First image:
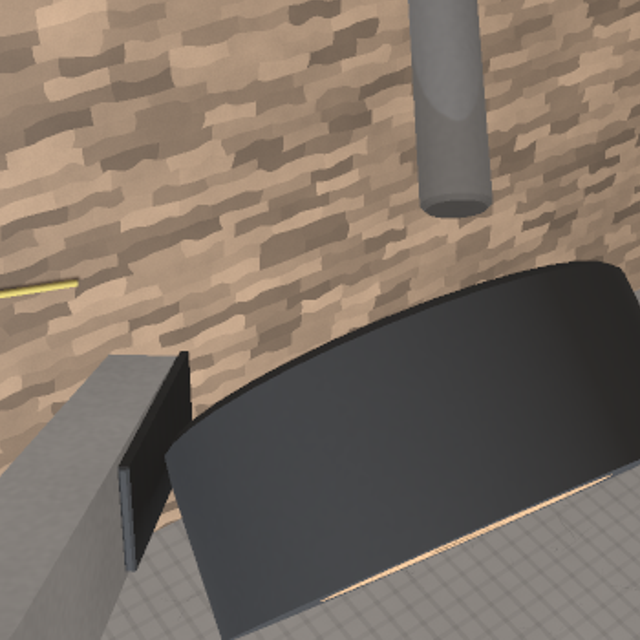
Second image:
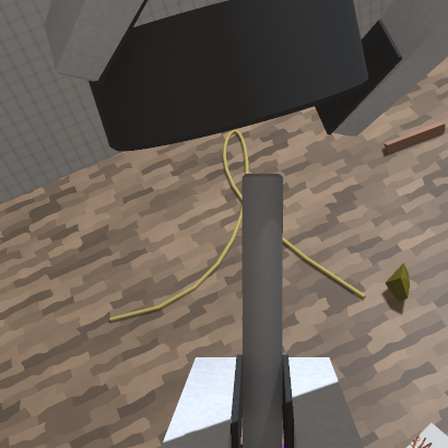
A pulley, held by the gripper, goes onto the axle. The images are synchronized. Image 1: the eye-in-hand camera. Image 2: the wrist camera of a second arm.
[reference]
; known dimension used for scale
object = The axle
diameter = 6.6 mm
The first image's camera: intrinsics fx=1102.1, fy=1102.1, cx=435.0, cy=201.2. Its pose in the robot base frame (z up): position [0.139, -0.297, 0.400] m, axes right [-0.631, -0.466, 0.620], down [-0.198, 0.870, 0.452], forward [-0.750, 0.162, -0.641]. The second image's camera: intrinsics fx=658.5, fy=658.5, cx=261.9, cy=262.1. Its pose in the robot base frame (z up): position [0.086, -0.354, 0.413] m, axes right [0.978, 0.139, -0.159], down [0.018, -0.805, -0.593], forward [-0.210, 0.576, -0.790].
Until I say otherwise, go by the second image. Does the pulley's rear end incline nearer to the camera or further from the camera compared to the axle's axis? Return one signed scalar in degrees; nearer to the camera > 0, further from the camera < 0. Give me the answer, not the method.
13

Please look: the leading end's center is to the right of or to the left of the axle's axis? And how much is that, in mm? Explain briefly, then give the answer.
Leading end at (239,115), axle at (262,174)
Gap along the axis ≈ 11.5 mm
Pushed straight on, it lands at (239,178)
Its miss has a component of 23.1 px to the left
Scale that way ≈ 5.79 px/mm
Offset = 23.1 / 5.79 = 4.0 mm
Answer: 4.0 mm left

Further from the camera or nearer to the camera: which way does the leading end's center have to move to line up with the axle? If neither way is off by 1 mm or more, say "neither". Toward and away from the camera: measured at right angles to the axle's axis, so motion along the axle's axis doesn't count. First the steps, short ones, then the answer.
The second image: leading end at (239,115), axle at (262,174)
The first image: leading end at (398,366), axle at (456,209)
Let g be the gap along the axis, d the offset away from the second image's camera, and s the offset to the right in the second image
s ≈ -4.0 mm
In the second image it looks 10.7 mm out along the axis: 1.0 g - 0.05 d = 10.7
In the first image it looks -6.7 mm across the axis (right is positive): -0.64 d - 0.77 s = -6.7
Solving: g = 11.5 mm, d = 15.3 mm
Answer: Nearer

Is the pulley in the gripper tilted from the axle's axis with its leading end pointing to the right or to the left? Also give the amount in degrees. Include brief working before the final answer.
Leading end at (239,115)
10 mm back along its center line: (224,59)
If it were straight, that would be at (238,59)
The difference has a component of 13.9 px to the left
At about 5.57 px/mm, that's 13.9 / 5.57 = 2.5 mm
Its rear end leans asin(2.5 / 10) = 14° that way, so its leading end points to the right
Answer: 14° right
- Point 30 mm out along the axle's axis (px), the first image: (480,561)
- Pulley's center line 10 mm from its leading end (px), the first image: (437,462)
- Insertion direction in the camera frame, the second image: [0.00, 1.00, 0.09]
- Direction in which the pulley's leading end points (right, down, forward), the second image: [0.25, 0.92, 0.30]
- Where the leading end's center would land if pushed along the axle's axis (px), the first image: (393,254)

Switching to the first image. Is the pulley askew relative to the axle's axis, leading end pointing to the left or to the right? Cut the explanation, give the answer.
Left

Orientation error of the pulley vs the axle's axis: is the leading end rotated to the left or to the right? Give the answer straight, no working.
Left
